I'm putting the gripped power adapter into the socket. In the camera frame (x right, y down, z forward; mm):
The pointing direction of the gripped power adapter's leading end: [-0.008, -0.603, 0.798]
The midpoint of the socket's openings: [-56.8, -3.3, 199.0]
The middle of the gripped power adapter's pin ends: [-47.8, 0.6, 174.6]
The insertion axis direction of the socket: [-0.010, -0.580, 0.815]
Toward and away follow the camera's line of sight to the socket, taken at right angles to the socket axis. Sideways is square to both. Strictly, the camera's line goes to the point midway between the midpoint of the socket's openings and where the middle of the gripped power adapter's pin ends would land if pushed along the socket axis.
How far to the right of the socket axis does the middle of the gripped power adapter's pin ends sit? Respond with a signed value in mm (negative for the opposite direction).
3.3
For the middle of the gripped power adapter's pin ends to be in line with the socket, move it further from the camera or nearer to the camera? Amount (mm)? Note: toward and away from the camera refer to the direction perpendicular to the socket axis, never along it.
further, 13.6 mm
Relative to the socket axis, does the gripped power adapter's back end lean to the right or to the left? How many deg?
right, 1°
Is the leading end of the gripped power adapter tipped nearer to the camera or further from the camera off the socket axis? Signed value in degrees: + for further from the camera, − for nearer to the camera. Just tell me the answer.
-2
